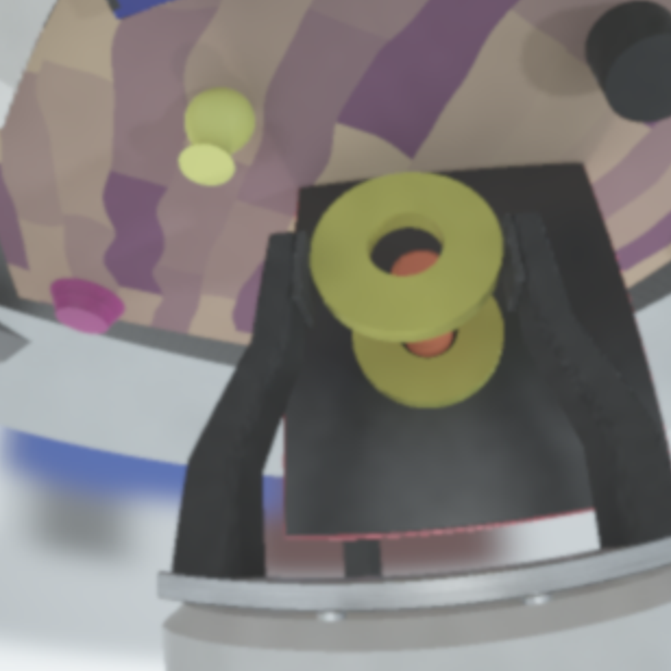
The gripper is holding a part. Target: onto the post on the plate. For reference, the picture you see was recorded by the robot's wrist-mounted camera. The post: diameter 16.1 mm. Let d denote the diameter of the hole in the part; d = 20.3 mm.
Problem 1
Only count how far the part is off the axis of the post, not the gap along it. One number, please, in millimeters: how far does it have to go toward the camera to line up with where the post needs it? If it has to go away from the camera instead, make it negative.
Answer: +4.3 mm
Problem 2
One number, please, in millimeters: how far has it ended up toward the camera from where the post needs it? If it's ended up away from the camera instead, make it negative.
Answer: -4.3 mm
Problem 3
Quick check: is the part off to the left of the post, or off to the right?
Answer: It's off to the left.
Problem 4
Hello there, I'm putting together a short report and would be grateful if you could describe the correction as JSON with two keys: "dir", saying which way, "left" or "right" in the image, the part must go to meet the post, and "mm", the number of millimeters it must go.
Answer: {"dir": "right", "mm": 3.0}
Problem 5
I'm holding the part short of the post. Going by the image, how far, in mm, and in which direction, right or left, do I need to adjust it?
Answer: 3.0 mm, right
